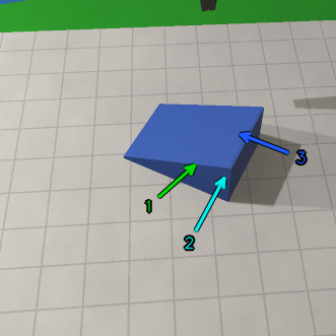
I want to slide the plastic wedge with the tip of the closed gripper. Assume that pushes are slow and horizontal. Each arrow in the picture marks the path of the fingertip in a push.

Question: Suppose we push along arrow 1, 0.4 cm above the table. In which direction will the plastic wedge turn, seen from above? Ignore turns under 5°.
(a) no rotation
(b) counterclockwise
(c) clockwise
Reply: a
